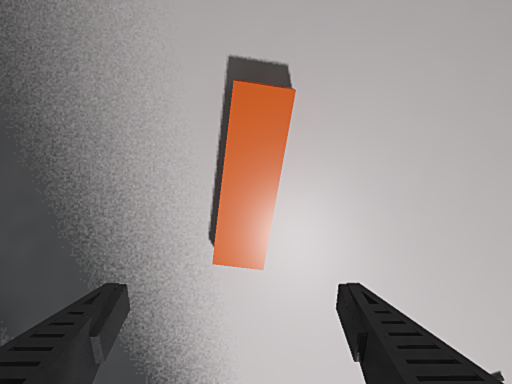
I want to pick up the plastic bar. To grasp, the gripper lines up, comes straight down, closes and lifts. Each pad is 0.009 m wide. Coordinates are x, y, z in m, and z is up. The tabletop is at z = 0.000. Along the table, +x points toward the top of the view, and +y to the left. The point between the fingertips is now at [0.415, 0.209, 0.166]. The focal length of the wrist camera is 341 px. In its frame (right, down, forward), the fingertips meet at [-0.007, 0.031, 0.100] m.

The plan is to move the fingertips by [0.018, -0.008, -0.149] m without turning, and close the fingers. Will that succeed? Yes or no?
Yes

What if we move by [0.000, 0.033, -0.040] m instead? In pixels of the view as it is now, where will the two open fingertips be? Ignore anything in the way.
[79, 233] and [231, 233]

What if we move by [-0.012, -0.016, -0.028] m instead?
[199, 275] and [358, 274]

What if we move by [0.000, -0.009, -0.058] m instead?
[190, 213] and [325, 214]
